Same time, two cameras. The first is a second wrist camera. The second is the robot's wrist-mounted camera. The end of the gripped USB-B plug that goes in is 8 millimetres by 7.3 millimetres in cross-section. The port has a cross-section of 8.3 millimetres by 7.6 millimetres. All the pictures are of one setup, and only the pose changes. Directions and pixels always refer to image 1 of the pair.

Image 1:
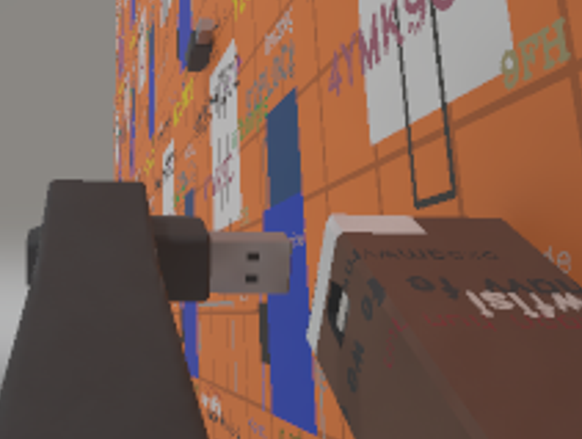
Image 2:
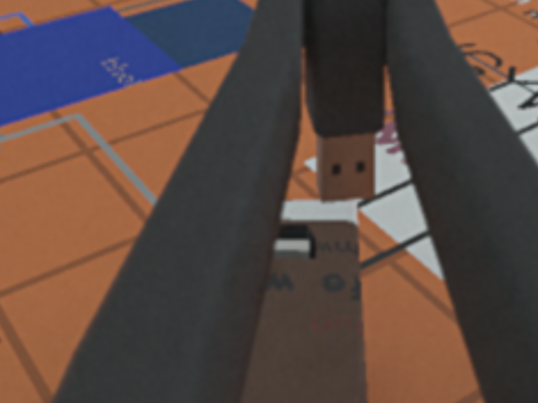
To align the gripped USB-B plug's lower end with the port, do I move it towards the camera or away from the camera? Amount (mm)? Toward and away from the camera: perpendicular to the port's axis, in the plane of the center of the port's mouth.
Away, 3.4 mm

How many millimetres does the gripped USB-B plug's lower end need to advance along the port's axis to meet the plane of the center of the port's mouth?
8.9 mm

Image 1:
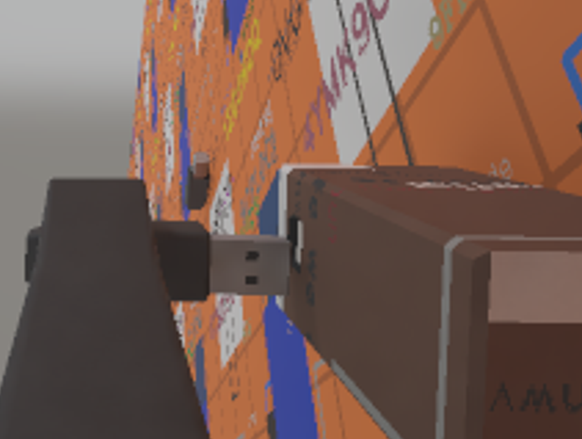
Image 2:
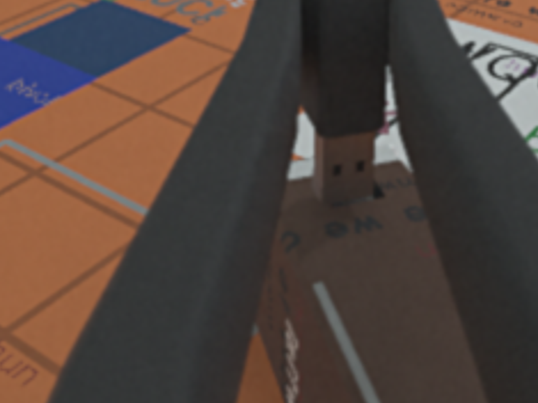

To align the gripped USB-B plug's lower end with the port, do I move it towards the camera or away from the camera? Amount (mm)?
Away, 1.5 mm

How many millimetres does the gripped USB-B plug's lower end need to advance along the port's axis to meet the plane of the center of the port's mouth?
2.0 mm

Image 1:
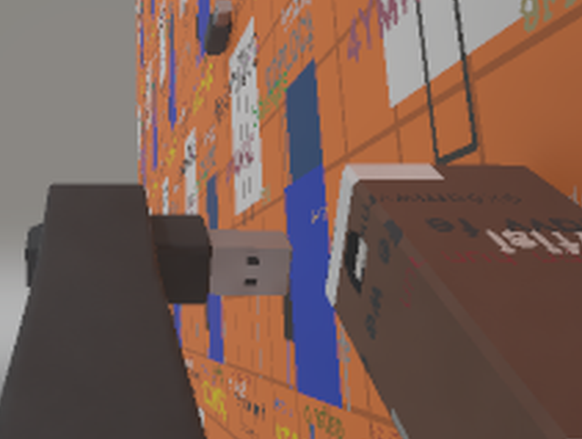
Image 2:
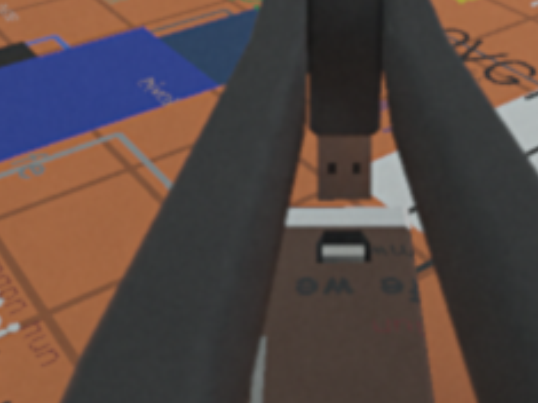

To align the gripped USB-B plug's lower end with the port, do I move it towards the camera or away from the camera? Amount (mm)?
0.0 mm

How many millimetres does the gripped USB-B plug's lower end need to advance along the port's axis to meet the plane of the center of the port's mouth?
10.6 mm

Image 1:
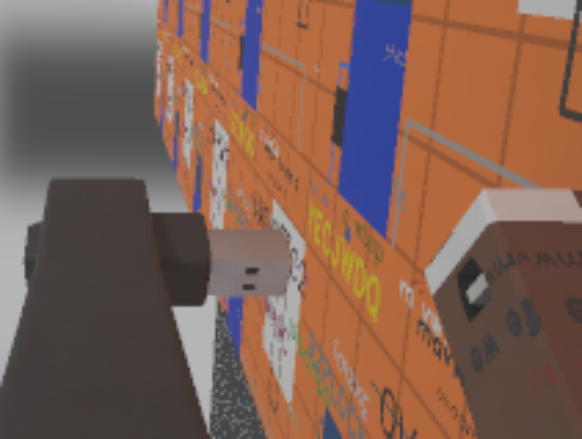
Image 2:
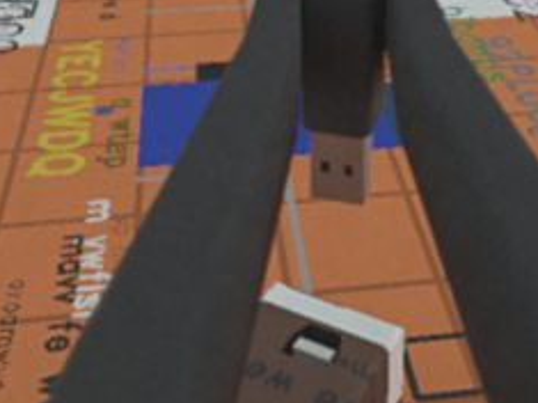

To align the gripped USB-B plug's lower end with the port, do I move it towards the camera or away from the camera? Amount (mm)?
Away, 2.6 mm

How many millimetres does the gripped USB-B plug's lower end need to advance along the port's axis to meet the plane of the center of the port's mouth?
29.0 mm

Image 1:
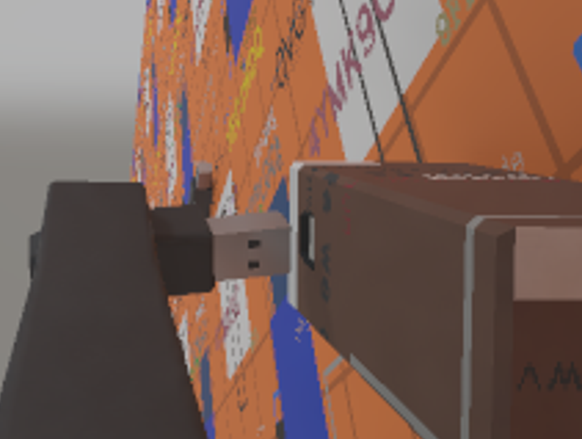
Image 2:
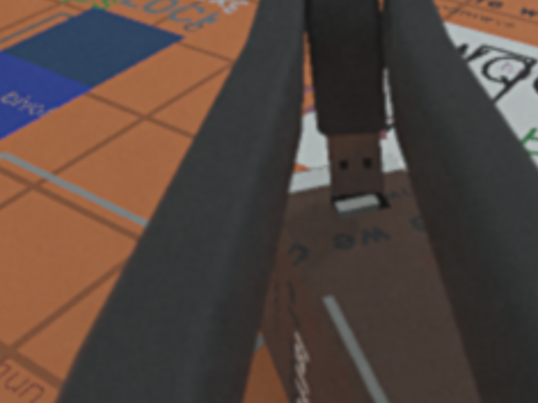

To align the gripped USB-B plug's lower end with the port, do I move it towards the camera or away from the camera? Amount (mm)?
0.0 mm

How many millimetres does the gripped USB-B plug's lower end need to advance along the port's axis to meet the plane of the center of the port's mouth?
3.5 mm
